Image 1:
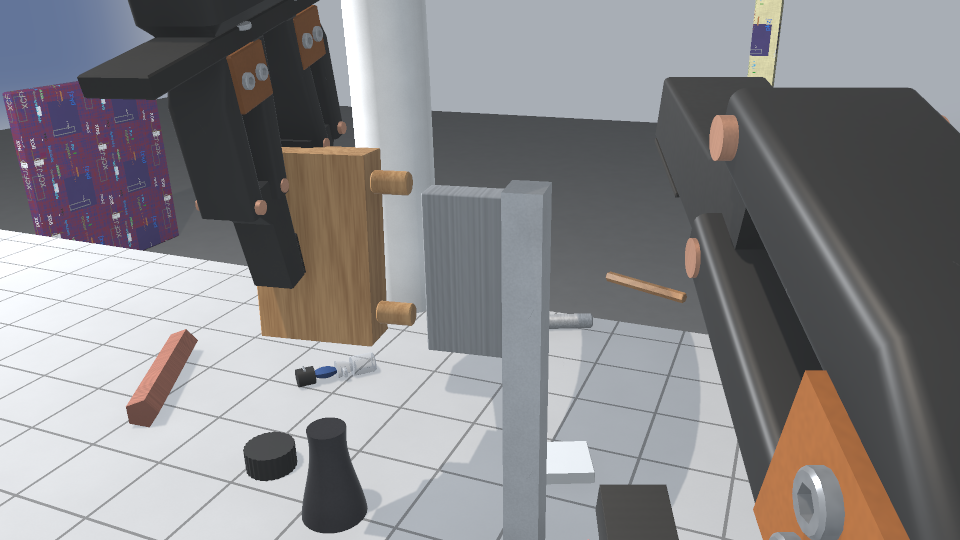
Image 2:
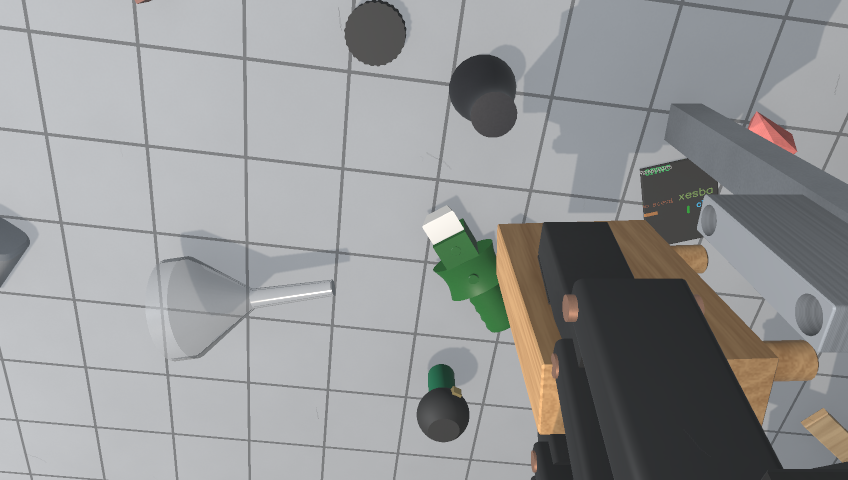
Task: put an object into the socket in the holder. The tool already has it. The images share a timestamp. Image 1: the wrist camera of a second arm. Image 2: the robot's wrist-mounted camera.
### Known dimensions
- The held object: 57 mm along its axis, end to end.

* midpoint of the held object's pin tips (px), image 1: (411, 251)
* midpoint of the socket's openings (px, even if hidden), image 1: (429, 269)
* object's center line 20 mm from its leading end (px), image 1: (358, 247)
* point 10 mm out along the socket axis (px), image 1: (403, 266)
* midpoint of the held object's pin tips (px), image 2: (746, 301)
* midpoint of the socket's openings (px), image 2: (751, 260)
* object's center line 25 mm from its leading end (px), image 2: (644, 304)
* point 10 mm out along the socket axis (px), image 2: (711, 260)
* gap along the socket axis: 4.1 mm
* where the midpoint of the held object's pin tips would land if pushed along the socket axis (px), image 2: (763, 301)
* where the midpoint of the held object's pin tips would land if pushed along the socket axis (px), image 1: (422, 251)
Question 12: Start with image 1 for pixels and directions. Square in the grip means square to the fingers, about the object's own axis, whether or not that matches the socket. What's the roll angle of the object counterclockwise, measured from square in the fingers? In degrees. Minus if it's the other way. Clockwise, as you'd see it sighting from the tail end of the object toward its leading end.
15
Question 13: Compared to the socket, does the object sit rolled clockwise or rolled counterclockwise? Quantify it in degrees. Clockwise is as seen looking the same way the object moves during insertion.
3° counterclockwise
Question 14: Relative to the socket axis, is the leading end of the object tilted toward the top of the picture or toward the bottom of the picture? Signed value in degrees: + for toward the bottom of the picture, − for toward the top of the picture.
-1
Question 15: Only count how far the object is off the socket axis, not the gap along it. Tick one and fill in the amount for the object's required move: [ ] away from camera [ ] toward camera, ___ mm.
Away from camera, 9.3 mm
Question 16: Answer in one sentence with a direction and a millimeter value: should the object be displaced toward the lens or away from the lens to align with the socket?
It should be displaced 9.3 mm away from the lens.
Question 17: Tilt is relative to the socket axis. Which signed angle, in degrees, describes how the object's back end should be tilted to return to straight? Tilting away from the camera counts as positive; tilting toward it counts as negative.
+2°
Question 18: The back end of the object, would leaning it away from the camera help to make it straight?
Yes
